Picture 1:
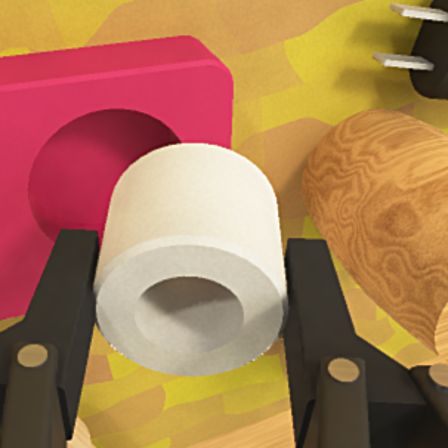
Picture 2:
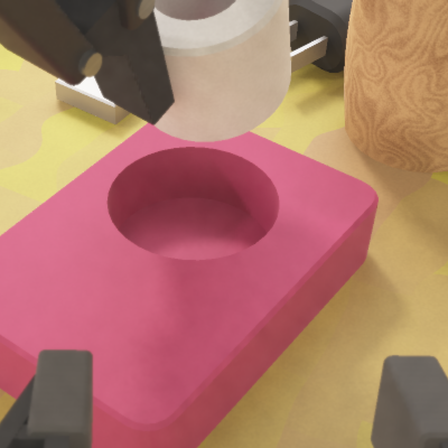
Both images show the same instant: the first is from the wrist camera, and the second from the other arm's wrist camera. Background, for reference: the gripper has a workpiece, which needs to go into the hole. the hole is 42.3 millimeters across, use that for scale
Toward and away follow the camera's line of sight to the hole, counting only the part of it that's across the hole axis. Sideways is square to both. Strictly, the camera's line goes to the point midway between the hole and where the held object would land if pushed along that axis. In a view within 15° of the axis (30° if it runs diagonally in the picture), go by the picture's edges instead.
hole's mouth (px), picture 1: (111, 188)
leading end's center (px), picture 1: (193, 216)
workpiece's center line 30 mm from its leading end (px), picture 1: (189, 312)
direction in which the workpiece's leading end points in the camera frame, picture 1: [0.05, -0.69, 0.72]
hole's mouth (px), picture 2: (192, 199)
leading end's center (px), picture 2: (211, 75)
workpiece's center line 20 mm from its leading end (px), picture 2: (201, 18)
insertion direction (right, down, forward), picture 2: [0.03, 0.70, 0.71]
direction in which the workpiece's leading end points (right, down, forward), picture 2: [0.18, 0.44, 0.88]
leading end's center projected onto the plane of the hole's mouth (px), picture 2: (207, 165)
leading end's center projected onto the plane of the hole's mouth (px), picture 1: (160, 162)
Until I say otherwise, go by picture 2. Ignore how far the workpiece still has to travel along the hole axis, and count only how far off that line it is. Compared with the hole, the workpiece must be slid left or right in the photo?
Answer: Left
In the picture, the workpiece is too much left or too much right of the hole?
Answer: Too much right
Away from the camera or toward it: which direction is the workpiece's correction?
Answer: Toward the camera.
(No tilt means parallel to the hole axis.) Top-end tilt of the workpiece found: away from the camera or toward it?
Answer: The top end is tilted 19° toward the camera.
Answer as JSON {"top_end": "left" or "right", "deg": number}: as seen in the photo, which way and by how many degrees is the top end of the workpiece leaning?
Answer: {"top_end": "left", "deg": 8}
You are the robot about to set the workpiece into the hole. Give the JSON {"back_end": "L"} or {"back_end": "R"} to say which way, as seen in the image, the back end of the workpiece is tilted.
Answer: {"back_end": "L"}
